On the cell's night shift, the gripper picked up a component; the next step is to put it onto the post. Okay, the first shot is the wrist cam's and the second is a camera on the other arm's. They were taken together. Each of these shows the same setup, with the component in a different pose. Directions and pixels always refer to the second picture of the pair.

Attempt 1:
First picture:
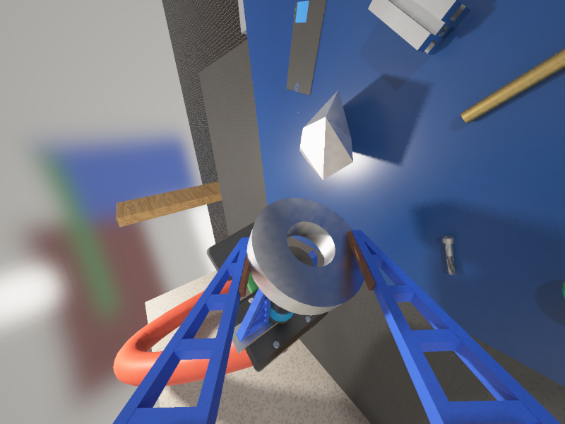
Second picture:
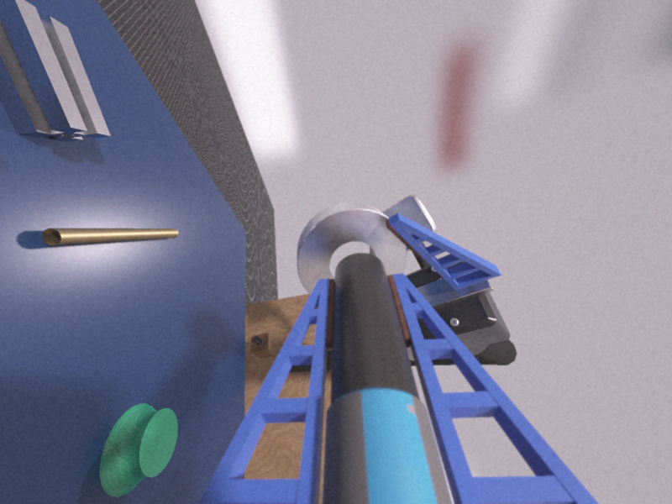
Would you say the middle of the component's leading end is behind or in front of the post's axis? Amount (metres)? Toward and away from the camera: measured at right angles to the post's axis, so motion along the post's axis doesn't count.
behind, 0.002 m

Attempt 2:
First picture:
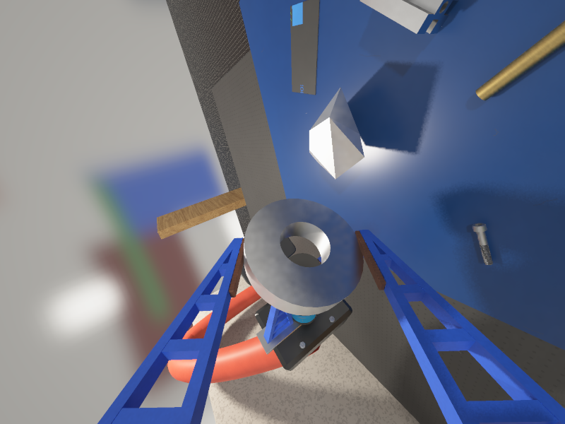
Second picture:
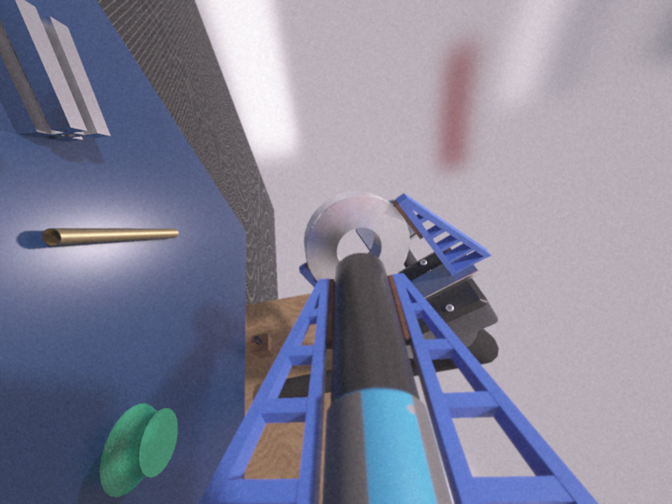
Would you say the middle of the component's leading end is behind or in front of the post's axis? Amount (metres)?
in front, 0.001 m

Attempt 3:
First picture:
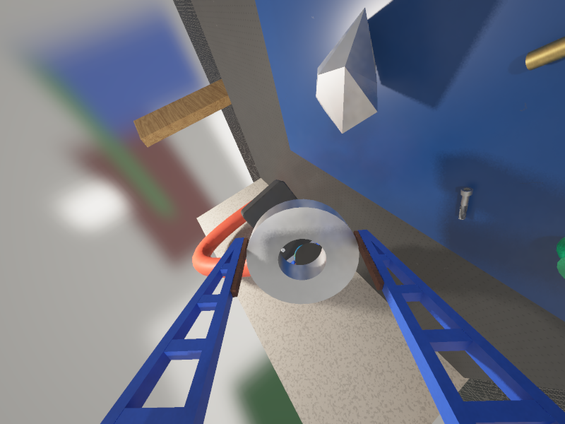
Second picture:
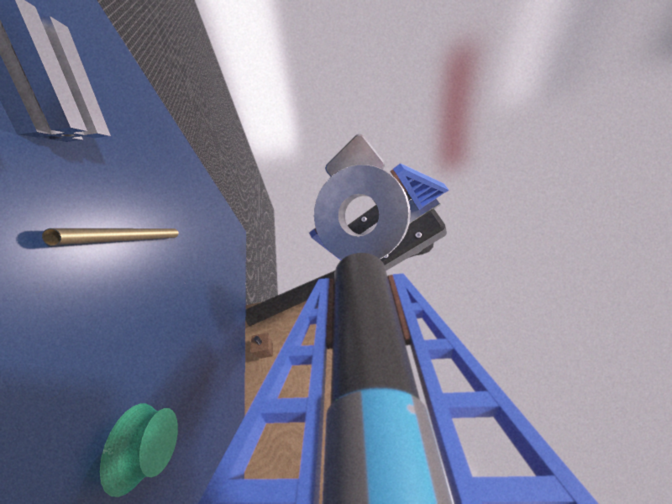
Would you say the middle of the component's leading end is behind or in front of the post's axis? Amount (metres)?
in front, 0.011 m

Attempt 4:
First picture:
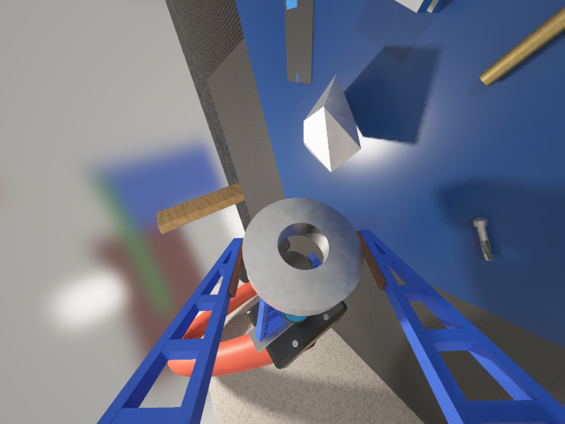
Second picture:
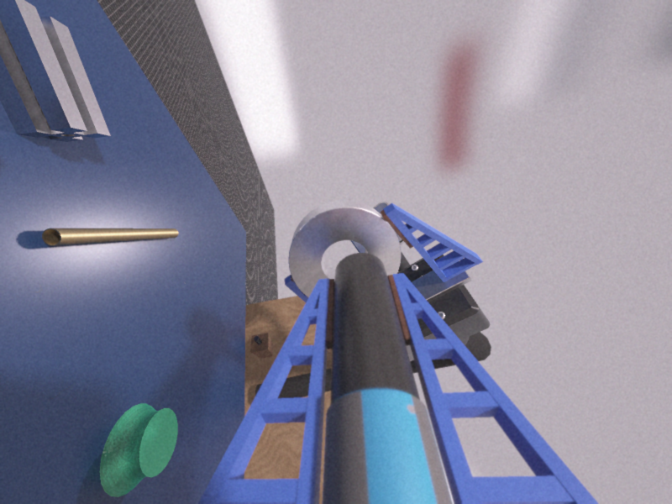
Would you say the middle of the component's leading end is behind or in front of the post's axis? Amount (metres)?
0.000 m

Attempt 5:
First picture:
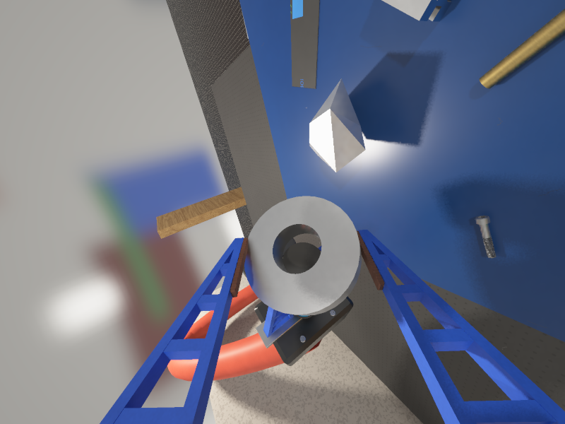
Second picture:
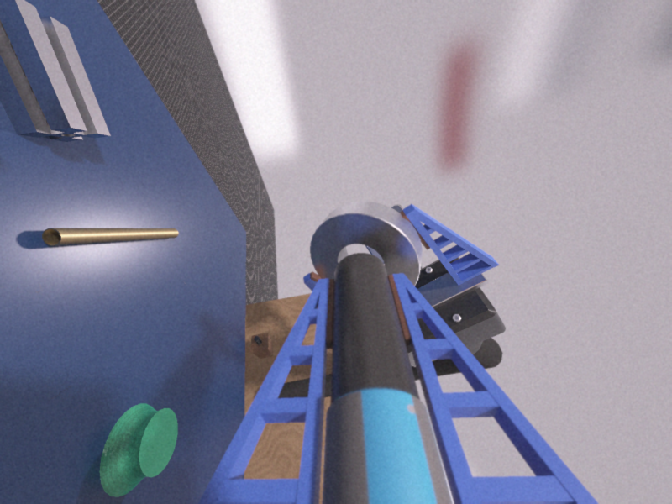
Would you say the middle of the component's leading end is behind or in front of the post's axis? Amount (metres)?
behind, 0.002 m

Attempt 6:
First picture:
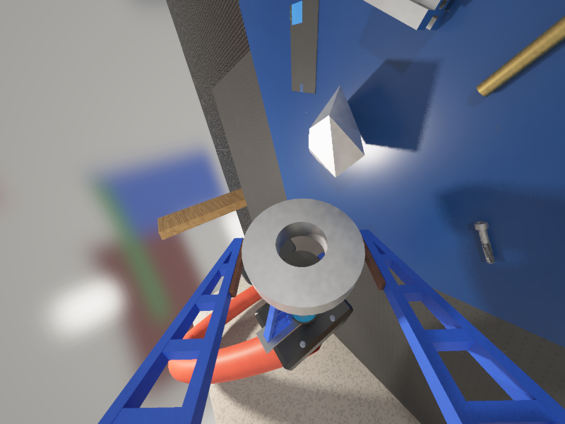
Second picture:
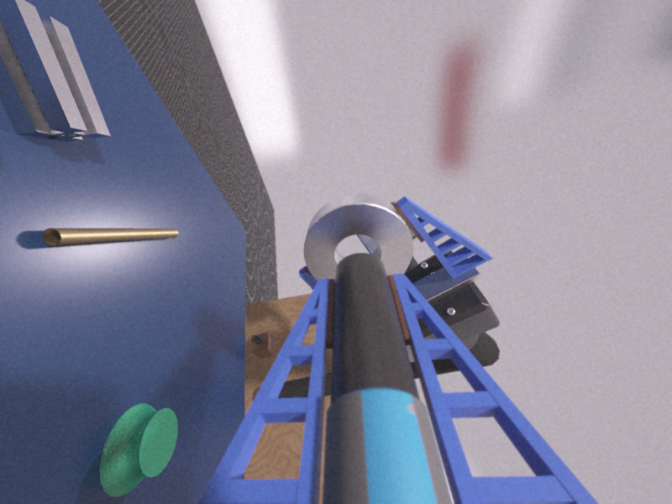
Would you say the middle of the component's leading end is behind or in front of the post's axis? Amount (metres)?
0.000 m
